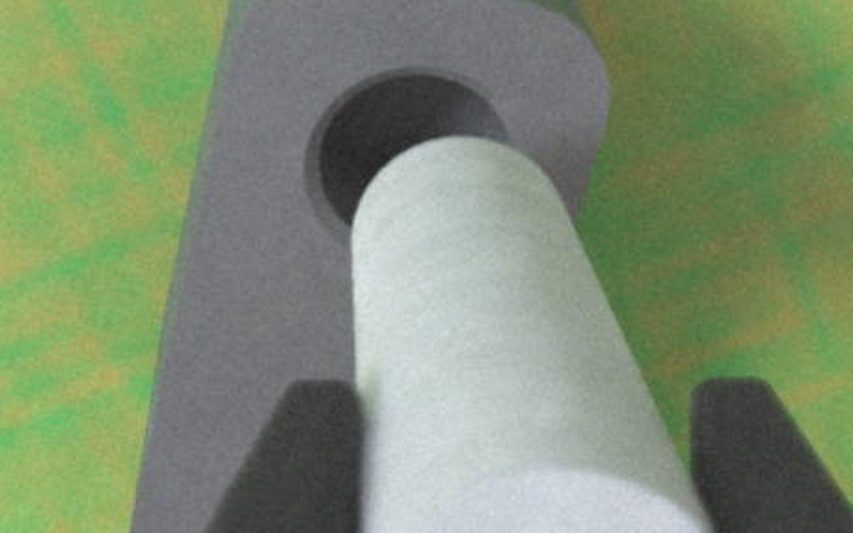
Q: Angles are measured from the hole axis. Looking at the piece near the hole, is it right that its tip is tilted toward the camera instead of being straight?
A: No

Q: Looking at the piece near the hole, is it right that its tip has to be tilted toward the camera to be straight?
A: Yes

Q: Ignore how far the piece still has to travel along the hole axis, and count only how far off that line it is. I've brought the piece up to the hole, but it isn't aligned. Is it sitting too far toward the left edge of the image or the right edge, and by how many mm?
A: The right edge, 2.8 mm

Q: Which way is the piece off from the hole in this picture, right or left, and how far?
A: Right, 2.8 mm

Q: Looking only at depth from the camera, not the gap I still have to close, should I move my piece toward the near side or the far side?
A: Toward the far side.

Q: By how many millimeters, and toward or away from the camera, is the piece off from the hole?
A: 1.4 mm toward the camera.

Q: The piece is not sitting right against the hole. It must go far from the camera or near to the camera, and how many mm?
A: Far from the camera, by 1.4 mm.
